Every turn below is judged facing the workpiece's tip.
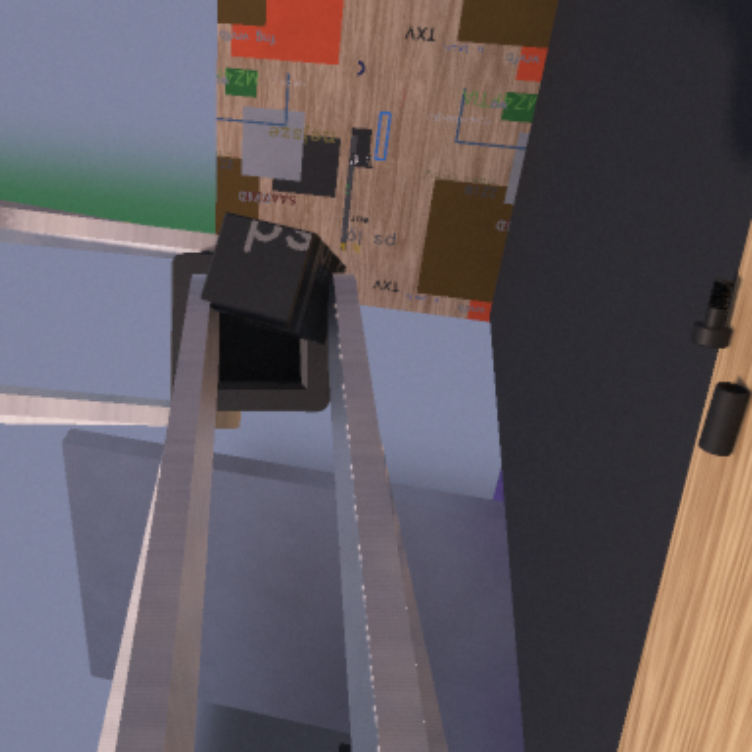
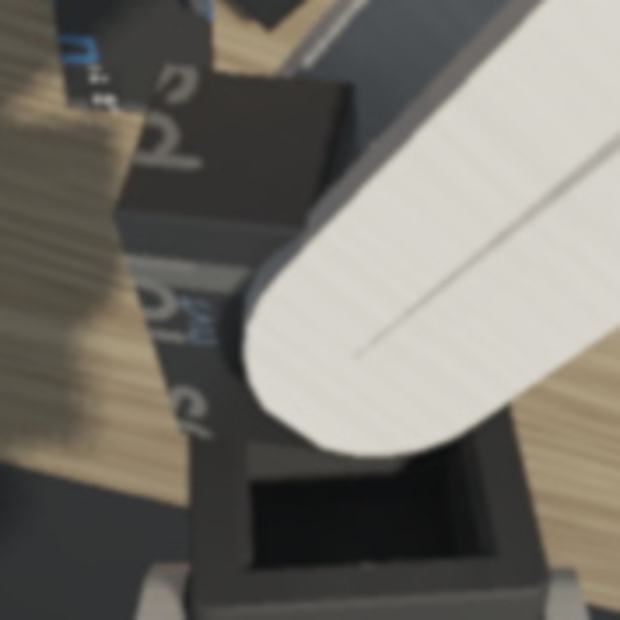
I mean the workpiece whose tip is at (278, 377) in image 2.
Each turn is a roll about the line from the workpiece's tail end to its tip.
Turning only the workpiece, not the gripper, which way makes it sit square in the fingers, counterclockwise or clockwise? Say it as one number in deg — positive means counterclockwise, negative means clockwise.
-17
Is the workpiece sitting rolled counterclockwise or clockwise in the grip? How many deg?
17 deg counterclockwise
